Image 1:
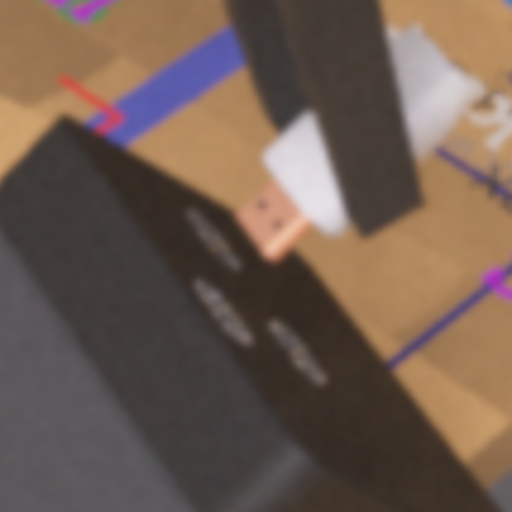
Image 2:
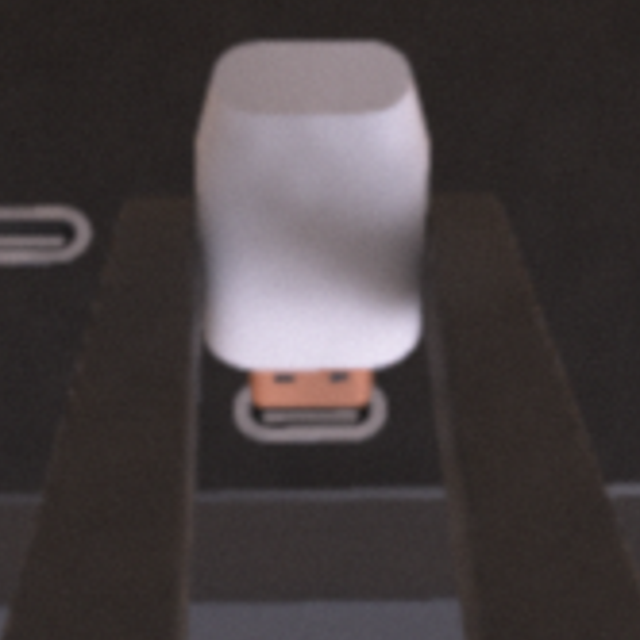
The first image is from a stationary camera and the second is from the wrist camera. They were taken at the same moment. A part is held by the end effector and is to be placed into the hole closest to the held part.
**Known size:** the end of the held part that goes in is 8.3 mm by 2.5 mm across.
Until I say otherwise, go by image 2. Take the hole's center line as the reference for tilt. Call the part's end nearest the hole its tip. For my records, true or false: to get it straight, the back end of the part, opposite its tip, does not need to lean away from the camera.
True

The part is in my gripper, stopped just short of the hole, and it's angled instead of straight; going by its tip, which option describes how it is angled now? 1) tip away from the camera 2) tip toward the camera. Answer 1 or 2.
2

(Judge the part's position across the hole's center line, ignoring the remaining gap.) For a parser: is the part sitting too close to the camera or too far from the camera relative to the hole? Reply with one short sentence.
It is too close to the camera.

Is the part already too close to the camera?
Yes

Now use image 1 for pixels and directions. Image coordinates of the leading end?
(254, 238)

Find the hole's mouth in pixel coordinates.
(223, 312)

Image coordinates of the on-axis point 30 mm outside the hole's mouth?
(398, 132)

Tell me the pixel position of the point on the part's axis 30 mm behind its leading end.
(443, 61)

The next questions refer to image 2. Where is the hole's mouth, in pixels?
(310, 409)

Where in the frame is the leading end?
(311, 393)

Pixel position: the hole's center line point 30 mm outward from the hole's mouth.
(311, 145)

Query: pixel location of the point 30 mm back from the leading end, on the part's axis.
(312, 82)

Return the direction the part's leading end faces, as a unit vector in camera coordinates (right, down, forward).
[0.00, 0.76, 0.65]

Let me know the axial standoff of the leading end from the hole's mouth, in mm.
9.9 mm

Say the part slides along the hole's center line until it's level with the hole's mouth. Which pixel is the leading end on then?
(310, 473)

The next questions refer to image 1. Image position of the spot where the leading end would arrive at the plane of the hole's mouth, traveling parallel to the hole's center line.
(196, 298)
